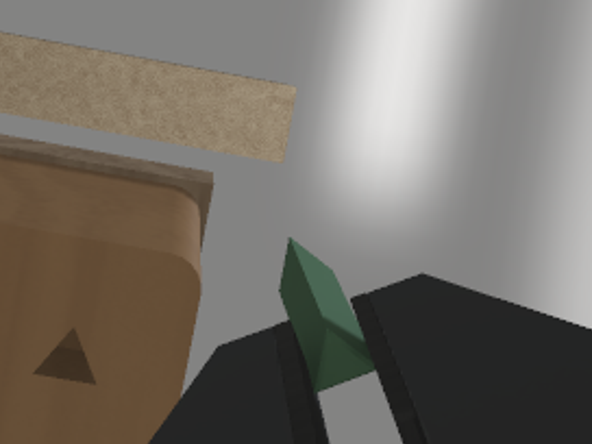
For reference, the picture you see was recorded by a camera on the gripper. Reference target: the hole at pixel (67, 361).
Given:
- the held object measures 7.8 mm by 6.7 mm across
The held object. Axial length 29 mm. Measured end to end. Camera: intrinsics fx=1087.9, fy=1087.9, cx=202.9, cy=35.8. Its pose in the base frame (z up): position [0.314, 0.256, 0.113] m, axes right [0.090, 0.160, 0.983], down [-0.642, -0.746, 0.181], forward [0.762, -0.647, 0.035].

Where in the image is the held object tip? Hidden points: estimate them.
(299, 264)

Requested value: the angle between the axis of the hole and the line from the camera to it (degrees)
25°

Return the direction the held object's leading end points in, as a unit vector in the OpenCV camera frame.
[-0.07, -0.17, 0.98]

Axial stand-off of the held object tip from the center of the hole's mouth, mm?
10.1 mm

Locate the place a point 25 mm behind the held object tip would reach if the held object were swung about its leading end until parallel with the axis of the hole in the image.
(321, 341)

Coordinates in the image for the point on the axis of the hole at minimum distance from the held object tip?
(59, 394)

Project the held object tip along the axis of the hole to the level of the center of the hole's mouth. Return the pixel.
(292, 240)

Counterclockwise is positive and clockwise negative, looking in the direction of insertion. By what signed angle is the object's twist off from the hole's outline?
+31°

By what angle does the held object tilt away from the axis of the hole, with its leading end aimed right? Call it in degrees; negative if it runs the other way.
-3

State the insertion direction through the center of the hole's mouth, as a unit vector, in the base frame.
[0.84, -0.54, 0.00]

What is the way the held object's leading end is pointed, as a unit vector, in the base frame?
[0.85, -0.52, -0.06]

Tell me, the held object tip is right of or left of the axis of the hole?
right

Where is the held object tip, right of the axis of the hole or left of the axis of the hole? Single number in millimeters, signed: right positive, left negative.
32.1

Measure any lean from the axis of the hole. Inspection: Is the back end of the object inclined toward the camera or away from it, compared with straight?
The back end is inclined 2° away from the camera.

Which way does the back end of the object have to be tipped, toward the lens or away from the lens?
Toward the lens

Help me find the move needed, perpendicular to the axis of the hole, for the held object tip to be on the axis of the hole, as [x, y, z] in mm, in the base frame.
[-12.9, -20.2, -28.8]

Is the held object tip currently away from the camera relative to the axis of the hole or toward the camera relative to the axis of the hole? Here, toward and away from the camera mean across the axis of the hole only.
toward

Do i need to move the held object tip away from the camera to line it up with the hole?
yes
